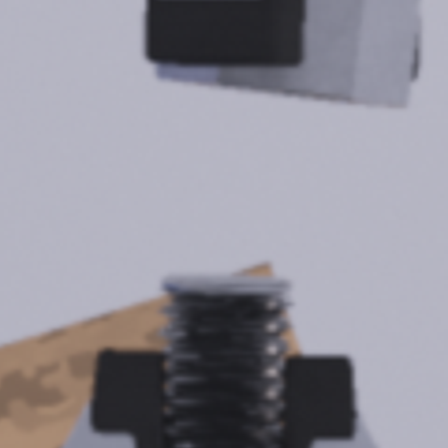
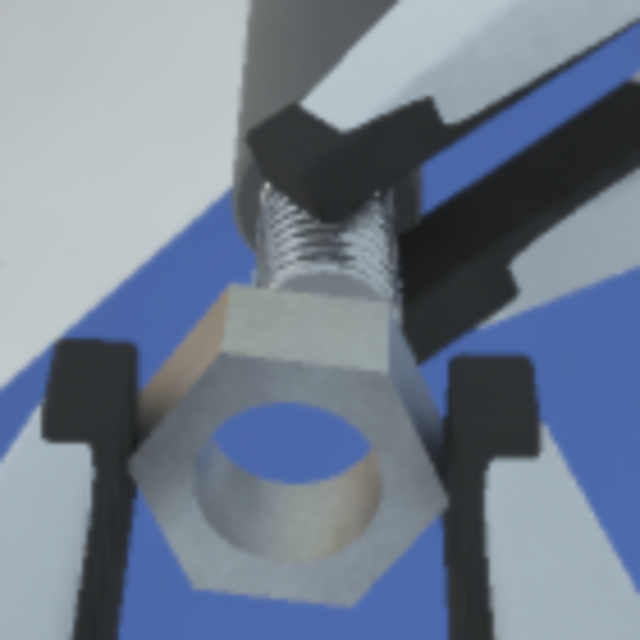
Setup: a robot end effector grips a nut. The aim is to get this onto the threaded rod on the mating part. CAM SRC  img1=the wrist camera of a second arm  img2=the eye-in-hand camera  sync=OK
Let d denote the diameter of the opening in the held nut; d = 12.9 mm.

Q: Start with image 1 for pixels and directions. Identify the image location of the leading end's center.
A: [281, 94]
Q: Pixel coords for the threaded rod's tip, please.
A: [226, 278]
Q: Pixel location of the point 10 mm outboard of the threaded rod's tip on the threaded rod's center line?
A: [230, 162]
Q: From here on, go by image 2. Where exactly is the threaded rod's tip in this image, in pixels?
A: [325, 328]
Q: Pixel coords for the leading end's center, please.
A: [294, 408]
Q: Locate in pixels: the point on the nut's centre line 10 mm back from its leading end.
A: [288, 482]
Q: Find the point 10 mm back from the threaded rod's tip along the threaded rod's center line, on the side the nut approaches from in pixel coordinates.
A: [324, 402]
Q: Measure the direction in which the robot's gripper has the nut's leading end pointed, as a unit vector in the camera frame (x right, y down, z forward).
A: [0.01, -0.36, 0.93]
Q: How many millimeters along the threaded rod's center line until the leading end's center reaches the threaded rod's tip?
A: 16.1 mm
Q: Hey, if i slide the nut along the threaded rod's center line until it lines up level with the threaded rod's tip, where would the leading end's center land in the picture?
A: [298, 289]
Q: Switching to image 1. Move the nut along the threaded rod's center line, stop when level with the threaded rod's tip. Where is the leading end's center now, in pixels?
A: [275, 279]
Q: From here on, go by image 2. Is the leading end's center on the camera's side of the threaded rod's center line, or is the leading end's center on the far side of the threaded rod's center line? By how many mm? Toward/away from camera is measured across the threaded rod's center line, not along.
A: camera's side, 3.6 mm
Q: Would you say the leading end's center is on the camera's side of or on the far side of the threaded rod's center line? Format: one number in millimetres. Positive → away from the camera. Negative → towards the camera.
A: -3.6
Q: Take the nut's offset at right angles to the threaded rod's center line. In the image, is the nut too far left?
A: Yes
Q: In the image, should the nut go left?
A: No
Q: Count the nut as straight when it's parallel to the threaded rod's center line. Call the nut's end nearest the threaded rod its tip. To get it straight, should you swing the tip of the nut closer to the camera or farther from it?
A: closer
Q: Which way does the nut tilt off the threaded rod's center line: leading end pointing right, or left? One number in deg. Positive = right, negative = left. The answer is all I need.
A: 1.3
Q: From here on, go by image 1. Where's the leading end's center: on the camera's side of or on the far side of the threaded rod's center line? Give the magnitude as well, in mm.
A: far side, 0.6 mm
